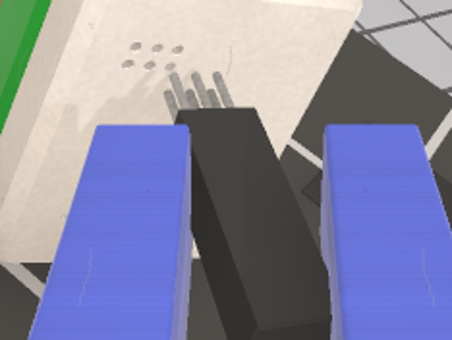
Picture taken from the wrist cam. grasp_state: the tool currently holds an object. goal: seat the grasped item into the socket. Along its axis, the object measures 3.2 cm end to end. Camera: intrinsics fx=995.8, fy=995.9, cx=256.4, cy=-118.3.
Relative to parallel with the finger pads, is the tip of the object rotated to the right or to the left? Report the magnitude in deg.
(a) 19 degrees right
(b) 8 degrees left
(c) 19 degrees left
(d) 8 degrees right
c
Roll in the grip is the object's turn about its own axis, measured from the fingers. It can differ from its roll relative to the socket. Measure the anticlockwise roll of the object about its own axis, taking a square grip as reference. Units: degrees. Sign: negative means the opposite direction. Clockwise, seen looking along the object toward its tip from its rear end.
-18
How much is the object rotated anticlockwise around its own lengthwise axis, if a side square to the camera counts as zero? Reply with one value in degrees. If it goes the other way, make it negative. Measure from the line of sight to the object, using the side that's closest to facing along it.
-30
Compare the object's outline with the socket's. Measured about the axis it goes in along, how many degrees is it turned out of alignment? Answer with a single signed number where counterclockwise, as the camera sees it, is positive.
+6 degrees
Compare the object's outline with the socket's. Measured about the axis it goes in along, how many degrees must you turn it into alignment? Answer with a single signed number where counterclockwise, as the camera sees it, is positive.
-6 degrees
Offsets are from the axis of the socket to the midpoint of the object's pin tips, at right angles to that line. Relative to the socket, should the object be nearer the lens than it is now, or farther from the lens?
Nearer
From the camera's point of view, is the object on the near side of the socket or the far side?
The far side.
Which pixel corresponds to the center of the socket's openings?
[153, 57]
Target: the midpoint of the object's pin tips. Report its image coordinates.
[192, 83]
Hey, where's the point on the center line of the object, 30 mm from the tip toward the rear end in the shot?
[286, 326]
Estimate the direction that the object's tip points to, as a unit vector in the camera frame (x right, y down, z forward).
[-0.33, -0.55, 0.77]
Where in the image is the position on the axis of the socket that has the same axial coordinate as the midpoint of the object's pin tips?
[160, 78]
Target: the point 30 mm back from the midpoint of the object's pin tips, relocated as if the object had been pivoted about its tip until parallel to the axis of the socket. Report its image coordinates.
[286, 326]
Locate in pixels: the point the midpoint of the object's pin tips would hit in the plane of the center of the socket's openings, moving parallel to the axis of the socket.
[184, 63]
